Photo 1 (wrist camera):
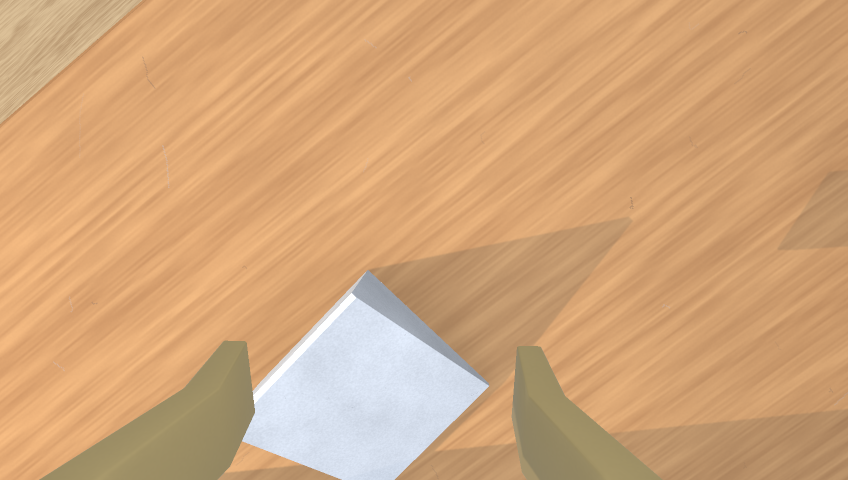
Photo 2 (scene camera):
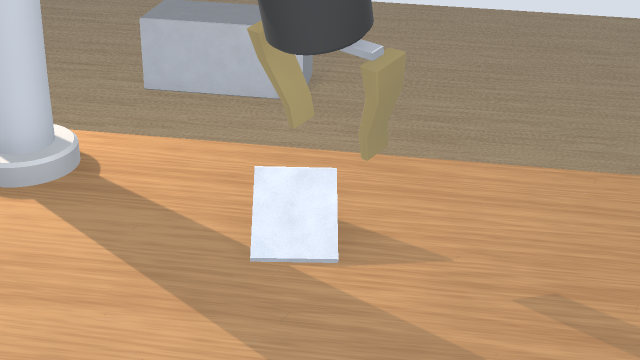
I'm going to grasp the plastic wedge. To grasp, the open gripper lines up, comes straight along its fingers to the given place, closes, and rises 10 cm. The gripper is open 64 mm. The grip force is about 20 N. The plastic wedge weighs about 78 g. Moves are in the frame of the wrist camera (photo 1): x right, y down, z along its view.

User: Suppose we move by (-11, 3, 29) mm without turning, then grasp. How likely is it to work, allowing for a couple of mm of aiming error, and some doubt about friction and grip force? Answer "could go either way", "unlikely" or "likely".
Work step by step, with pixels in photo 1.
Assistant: Open fingertips: (244, 366) and (462, 370)
Their height above the table: 47 mm
Way in: clear.
Between the pads: nothing. They close 3 mm short of it.
Answer: unlikely

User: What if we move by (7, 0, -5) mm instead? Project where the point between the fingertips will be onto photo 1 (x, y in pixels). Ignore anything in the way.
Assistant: (410, 386)

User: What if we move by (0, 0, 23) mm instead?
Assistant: (388, 360)

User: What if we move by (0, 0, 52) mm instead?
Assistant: (393, 343)

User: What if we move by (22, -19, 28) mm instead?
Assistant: (464, 291)
